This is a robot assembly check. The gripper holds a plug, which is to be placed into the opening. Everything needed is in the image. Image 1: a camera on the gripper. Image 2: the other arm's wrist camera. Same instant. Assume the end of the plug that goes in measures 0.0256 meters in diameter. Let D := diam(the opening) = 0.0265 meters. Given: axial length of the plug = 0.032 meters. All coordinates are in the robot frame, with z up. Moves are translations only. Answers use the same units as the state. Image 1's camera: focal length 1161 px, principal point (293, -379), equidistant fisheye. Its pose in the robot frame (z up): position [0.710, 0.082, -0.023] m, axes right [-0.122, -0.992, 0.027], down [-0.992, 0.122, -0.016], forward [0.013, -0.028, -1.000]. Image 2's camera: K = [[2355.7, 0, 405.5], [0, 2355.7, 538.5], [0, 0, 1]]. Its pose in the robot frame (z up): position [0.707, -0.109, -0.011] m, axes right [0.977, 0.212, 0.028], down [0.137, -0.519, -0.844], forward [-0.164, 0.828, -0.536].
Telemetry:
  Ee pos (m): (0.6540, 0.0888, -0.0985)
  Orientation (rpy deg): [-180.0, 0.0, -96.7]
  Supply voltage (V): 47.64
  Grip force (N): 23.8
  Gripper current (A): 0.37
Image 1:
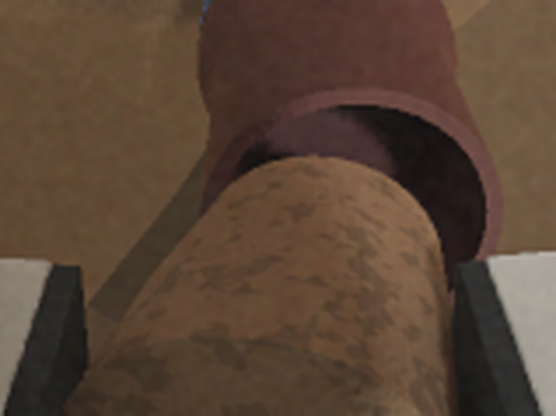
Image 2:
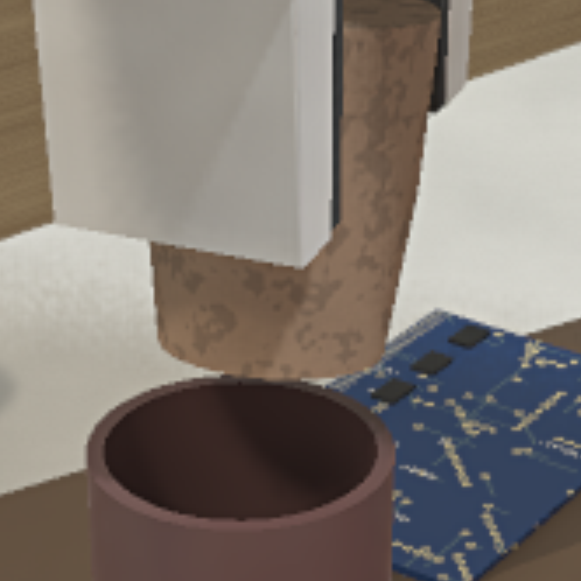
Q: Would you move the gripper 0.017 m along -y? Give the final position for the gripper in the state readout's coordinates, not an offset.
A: (0.6540, 0.0718, -0.0985)
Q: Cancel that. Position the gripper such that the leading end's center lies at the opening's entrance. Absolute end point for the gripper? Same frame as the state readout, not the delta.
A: (0.6519, 0.0854, -0.1084)
